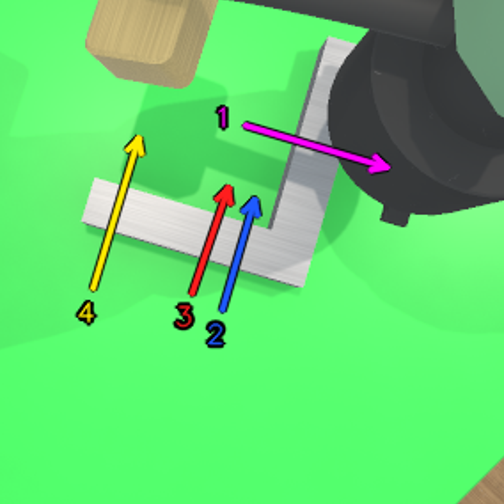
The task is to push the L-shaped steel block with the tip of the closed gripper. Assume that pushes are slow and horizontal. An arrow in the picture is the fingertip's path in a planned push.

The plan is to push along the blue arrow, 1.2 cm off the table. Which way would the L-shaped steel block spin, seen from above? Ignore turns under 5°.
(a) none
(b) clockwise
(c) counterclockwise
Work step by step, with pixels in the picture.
The push goes from (222, 310) to (254, 199).
In the picture, it goes mostly up.
The center of mass is at (254, 190).
The push's line passes through the center of mass.
Pushing up, through the center of mass, slides it with almost no turn.
Answer: a
